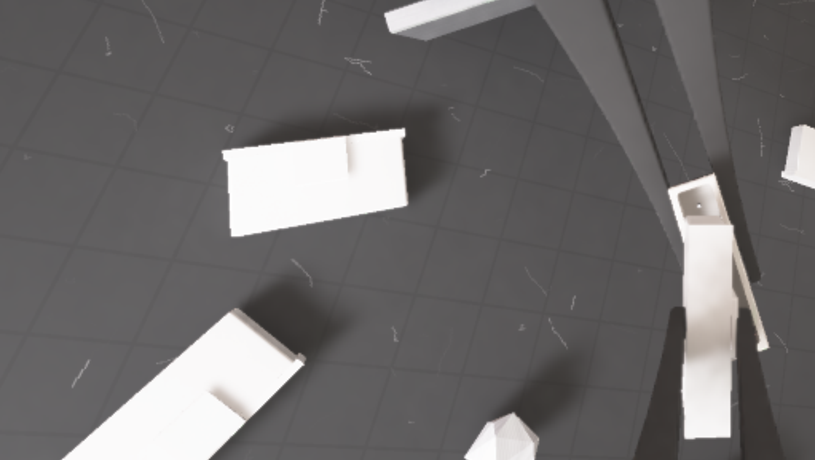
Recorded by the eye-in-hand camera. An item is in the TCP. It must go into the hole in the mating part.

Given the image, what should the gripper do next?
Tilt the item's back end 5° left and 2° up in the image, pivoting on its leading end. Roll it 19° counterclockwise, as seen from its back end. Move the item 3.9 mm right and 6.9 mm up in the image. Then slide it straight in.
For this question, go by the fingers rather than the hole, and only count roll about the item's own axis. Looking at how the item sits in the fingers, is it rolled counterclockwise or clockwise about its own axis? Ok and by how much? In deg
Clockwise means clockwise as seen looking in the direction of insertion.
0°
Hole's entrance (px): (717, 267)
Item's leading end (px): (701, 300)
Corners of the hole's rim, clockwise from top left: (675, 193), (710, 182), (761, 343), (725, 356)
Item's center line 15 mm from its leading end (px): (706, 319)
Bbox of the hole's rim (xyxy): [675, 182, 761, 356]
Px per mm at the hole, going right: 4.1
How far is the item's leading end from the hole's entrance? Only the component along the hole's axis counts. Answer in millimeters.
Hard to tell from nearly end-on: about 0 to 12 mm. A side view would help.
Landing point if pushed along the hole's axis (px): (701, 297)
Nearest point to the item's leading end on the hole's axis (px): (717, 269)
